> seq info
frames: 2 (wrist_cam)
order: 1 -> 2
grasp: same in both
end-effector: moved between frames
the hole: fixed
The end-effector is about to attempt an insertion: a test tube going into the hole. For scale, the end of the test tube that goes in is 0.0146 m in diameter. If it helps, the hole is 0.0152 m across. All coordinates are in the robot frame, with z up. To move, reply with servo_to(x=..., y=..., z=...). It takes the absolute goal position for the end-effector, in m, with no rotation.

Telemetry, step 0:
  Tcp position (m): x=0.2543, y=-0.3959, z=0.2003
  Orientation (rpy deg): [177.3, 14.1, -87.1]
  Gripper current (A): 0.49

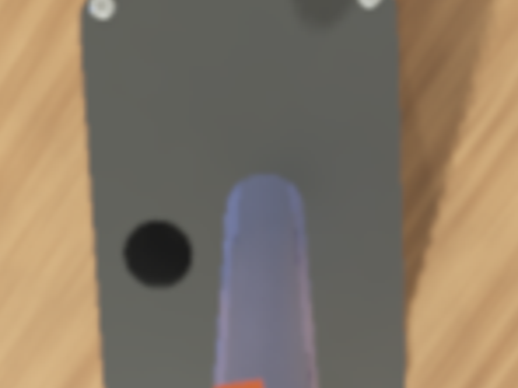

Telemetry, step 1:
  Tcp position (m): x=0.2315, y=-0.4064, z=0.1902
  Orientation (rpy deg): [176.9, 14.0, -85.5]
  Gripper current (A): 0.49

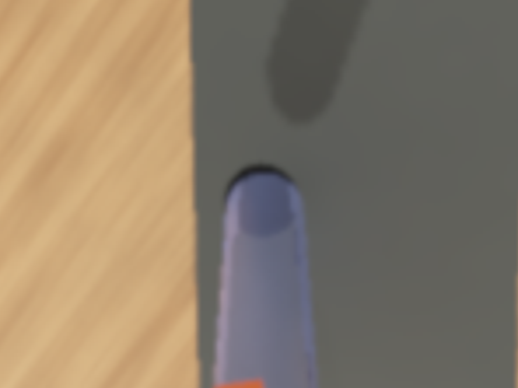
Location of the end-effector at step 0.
x=0.2543, y=-0.3959, z=0.2003
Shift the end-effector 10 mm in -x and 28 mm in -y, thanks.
servo_to(x=0.2215, y=-0.4344, z=0.1902)
